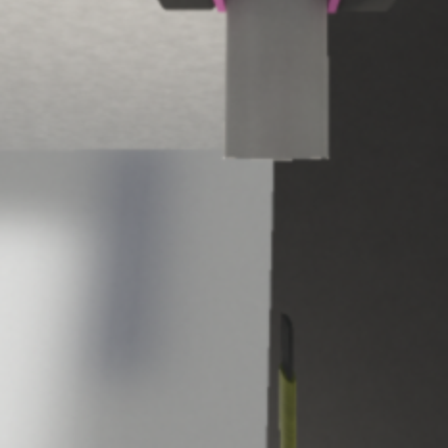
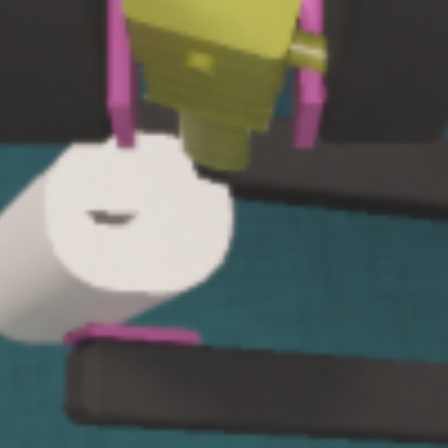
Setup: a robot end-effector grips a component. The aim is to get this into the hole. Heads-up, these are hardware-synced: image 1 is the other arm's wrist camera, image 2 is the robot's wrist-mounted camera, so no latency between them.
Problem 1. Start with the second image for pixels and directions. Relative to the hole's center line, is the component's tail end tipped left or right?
left
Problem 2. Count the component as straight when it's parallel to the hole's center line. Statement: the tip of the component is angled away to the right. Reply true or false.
true
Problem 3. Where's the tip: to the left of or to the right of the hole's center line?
right
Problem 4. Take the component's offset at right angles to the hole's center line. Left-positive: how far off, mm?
-3.5 mm
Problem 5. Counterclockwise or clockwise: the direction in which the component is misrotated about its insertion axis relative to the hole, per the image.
clockwise
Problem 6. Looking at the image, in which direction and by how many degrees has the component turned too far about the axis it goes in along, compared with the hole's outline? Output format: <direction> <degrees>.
clockwise 16
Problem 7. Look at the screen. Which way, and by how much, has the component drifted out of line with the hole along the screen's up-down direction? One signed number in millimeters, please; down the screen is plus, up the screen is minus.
+0.9 mm
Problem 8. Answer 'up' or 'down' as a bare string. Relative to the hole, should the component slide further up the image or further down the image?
up
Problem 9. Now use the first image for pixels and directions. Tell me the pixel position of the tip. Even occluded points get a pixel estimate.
(287, 319)
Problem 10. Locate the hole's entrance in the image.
(282, 156)
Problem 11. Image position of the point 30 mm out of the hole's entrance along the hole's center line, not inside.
(282, 328)
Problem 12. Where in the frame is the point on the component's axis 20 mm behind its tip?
(287, 425)
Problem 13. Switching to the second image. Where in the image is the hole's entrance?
(111, 218)
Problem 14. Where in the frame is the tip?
(214, 178)
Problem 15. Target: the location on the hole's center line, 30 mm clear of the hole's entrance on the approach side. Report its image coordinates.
(187, 162)
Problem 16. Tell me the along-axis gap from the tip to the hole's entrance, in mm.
27.7 mm
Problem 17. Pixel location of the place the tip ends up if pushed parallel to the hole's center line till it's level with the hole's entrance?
(141, 228)
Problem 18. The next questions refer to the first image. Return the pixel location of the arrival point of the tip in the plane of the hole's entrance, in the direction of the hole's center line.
(287, 157)
